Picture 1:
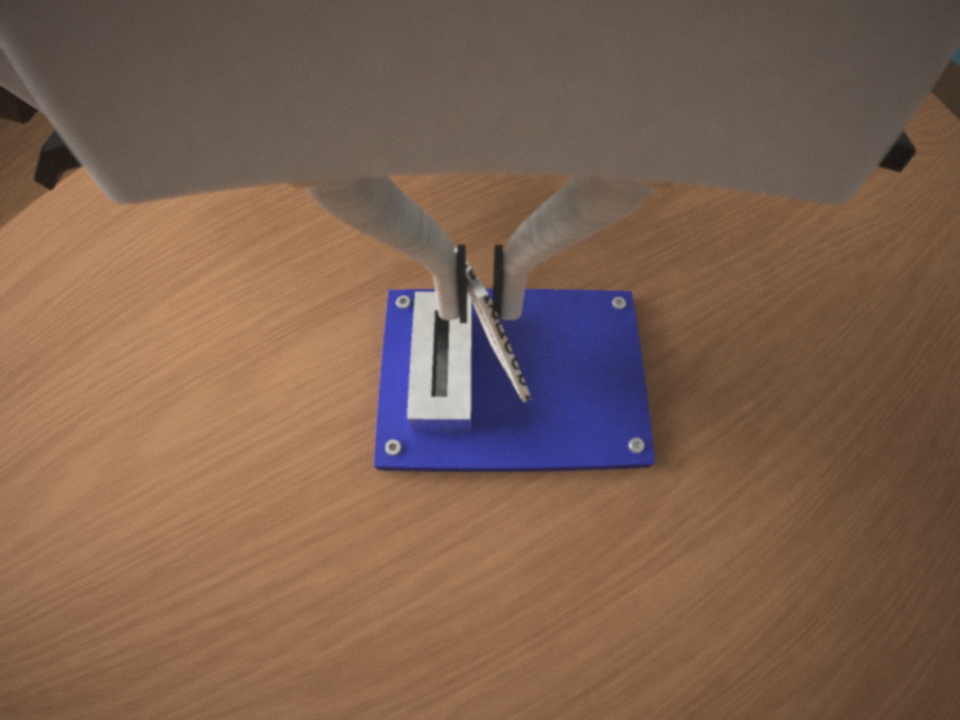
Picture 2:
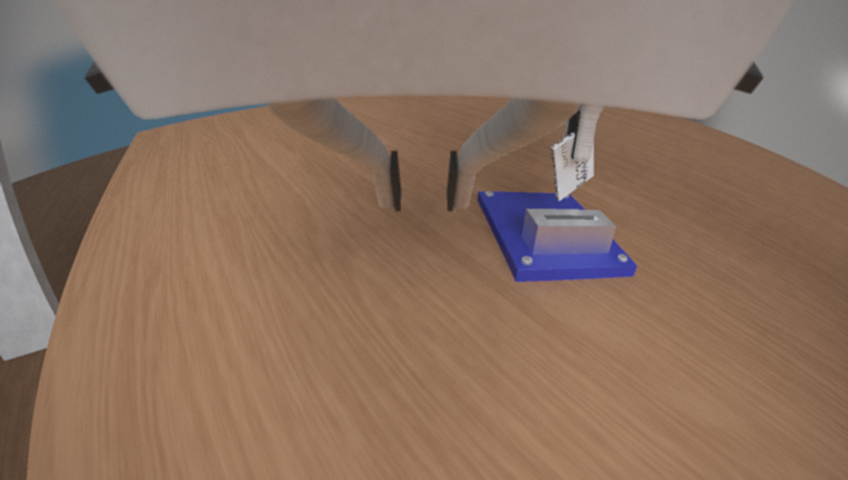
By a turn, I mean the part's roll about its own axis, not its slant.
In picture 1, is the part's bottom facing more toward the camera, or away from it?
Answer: away

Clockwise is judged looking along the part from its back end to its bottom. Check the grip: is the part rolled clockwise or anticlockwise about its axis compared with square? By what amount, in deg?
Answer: anticlockwise, 18°

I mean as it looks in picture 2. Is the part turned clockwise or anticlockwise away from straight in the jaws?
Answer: anticlockwise

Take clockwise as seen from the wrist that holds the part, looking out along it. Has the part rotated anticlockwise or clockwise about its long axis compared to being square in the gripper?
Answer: anticlockwise

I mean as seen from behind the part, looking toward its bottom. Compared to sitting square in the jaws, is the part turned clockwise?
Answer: no

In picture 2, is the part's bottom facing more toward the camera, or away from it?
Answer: away
